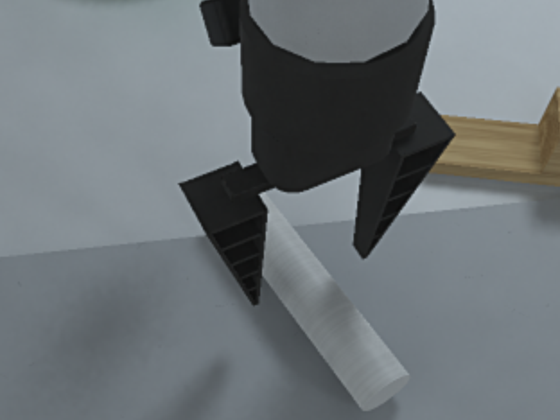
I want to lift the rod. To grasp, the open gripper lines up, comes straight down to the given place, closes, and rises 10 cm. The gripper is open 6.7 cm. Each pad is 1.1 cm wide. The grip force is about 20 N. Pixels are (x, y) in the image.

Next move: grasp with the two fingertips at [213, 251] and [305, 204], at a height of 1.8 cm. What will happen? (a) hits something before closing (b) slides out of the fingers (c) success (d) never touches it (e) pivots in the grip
c
